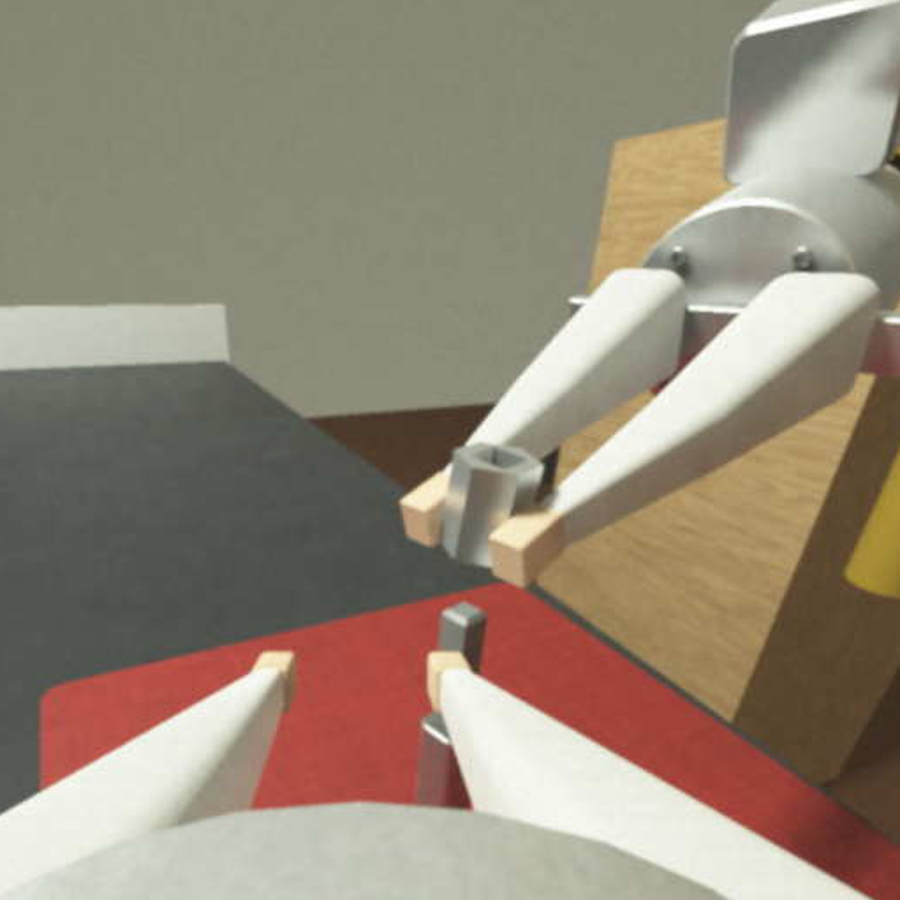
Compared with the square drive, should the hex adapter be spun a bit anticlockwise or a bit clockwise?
clockwise
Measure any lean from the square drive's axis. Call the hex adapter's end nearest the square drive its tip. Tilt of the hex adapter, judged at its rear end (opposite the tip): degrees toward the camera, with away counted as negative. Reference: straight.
4°
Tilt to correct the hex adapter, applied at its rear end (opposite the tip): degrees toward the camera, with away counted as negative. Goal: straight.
-4°
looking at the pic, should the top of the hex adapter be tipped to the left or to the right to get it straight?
left
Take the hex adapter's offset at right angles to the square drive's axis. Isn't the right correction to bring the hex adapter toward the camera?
No
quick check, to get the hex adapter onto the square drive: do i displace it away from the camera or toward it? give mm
away from the camera, 12 mm
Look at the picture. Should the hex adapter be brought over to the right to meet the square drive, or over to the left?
left
